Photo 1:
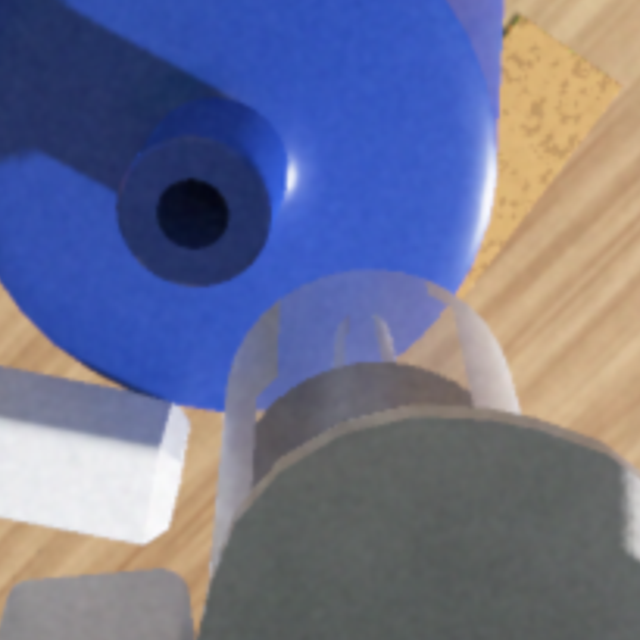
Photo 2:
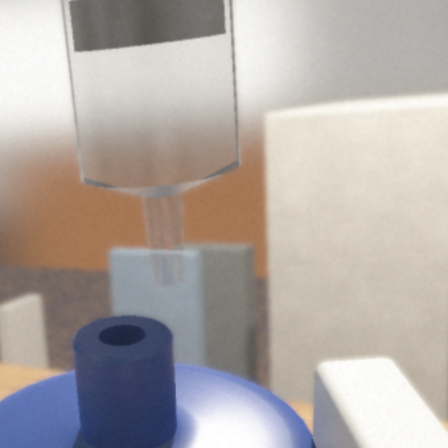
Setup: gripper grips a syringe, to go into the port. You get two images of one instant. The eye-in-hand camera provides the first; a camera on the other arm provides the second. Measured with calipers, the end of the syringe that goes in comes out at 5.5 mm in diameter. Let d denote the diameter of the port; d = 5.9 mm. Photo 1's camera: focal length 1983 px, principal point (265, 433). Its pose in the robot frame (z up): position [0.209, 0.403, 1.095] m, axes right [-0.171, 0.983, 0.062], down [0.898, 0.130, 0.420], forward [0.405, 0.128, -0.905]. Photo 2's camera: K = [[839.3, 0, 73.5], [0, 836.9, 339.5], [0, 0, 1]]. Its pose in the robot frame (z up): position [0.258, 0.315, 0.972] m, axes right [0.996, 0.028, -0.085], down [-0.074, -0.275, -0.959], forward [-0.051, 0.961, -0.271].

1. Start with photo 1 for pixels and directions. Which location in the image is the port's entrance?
(192, 214)
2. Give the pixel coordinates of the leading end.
(362, 336)
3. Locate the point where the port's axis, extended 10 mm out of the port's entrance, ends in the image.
(172, 252)
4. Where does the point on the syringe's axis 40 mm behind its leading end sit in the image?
(381, 550)
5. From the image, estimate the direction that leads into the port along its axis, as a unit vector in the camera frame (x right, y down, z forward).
[0.12, -0.39, 0.91]
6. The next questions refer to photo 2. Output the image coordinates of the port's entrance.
(122, 335)
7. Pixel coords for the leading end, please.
(169, 280)
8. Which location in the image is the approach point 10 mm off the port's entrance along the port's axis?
(116, 260)
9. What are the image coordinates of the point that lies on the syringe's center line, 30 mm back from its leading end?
(150, 56)
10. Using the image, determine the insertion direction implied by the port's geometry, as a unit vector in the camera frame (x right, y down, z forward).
[0.09, 0.89, 0.44]
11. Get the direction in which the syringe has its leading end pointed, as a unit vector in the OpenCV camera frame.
[0.12, 0.93, 0.35]
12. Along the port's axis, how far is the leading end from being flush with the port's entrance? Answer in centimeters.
0.04 cm
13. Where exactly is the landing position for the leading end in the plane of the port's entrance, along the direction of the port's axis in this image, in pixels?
(169, 283)
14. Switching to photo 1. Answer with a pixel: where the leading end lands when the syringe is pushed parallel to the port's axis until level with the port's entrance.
(362, 335)
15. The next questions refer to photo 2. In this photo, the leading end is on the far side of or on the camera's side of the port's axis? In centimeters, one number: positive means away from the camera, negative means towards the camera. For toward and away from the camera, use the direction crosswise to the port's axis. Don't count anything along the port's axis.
1.56
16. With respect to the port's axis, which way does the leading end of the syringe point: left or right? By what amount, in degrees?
right, 2.0 degrees
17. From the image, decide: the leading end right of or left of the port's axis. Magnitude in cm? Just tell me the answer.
right, 0.65 cm
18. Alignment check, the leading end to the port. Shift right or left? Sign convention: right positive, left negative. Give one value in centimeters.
-0.65
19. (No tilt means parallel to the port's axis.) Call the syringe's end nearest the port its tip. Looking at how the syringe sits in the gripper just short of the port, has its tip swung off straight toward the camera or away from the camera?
Its tip has swung 5.6° toward the camera.
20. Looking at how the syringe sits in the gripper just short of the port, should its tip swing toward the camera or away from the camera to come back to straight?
Its tip should swing 5.6° away from the camera.
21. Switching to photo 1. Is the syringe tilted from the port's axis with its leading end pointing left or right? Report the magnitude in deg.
left, 5.4 degrees
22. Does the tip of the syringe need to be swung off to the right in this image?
Yes.
